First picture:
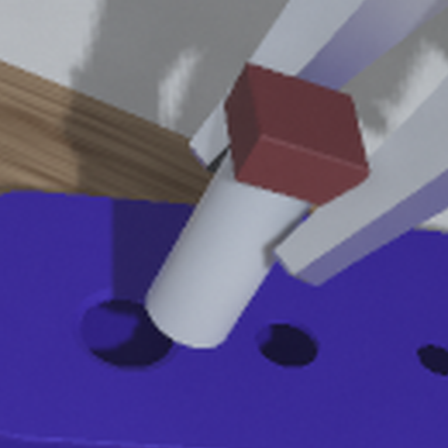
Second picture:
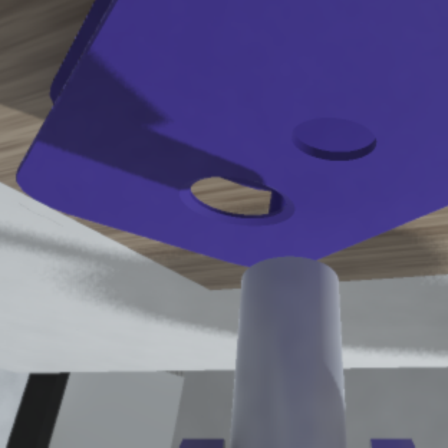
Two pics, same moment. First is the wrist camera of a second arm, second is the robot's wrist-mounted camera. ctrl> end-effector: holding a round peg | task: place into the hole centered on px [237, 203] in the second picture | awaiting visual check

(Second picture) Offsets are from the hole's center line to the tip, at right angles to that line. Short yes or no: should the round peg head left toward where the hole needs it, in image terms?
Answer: Yes

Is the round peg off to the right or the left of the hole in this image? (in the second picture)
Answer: The right

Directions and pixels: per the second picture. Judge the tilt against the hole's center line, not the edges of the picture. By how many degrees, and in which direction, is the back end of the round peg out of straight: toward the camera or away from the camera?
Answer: 13°, toward the camera

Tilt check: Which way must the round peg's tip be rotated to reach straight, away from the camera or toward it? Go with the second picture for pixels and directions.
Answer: The tip must be rotated 13° toward the camera.

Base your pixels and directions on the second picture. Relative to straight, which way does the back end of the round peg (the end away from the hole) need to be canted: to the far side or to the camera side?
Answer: Far side

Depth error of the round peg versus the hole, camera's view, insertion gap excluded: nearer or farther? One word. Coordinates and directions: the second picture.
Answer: nearer

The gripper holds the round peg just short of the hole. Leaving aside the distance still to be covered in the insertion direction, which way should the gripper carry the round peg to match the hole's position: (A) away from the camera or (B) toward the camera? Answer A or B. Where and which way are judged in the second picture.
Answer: A

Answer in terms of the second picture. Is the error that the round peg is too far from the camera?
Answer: No

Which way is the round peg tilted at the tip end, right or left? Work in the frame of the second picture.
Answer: Left

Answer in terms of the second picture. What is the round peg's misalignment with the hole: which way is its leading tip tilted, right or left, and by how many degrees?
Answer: Left, 5 degrees

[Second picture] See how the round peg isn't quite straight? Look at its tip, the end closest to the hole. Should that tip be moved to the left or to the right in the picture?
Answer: Right
